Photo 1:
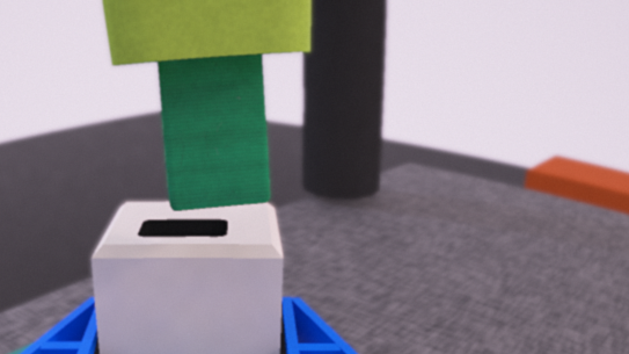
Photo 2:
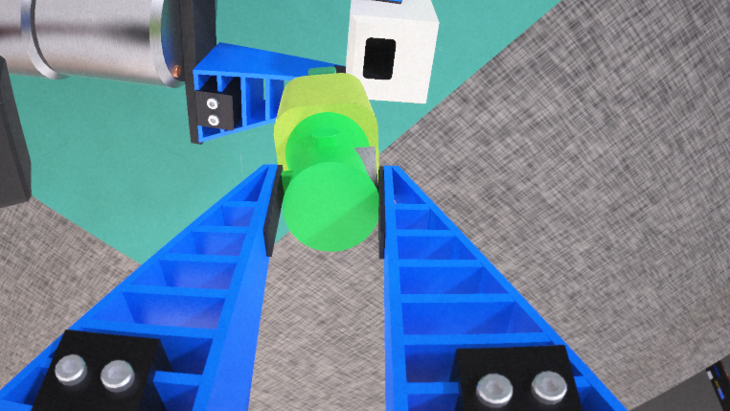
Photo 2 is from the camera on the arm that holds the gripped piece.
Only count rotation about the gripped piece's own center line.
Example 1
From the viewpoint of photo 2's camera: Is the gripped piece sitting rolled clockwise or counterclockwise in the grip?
Counterclockwise
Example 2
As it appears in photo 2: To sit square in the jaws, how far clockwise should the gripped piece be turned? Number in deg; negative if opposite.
+3
